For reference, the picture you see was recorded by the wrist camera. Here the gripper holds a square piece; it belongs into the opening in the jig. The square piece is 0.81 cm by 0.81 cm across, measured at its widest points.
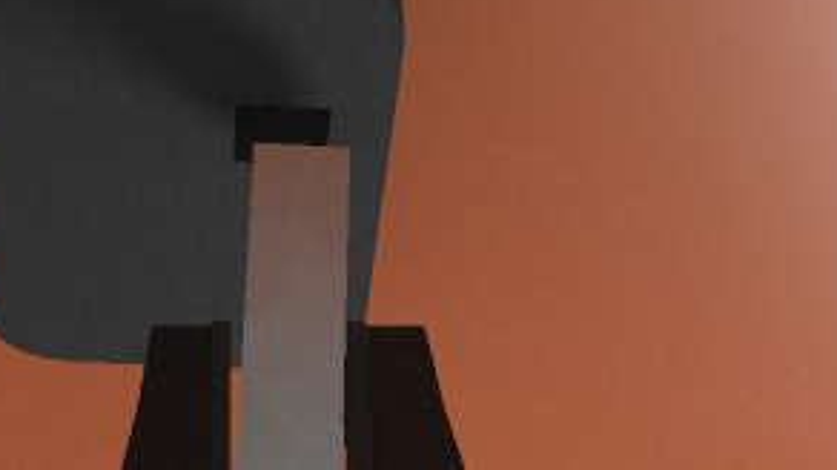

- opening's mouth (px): (281, 135)
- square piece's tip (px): (301, 163)
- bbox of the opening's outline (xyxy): [233, 104, 331, 165]
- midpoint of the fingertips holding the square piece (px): (287, 357)
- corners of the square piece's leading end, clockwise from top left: (254, 142), (349, 147), (346, 183), (254, 178)
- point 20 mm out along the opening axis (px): (279, 341)
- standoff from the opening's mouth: 4.2 mm
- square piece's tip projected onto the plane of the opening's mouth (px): (301, 123)
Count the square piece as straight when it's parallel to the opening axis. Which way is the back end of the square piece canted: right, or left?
It's canted left.
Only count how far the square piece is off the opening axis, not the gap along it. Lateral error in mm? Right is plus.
1.7 mm
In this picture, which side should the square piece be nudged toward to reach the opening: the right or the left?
It should be nudged toward the left.
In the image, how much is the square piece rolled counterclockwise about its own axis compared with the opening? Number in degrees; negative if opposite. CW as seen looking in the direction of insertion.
+2
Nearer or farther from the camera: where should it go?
farther
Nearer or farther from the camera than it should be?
nearer
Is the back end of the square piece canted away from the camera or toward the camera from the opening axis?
away
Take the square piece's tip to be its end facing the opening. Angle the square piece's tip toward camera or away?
away
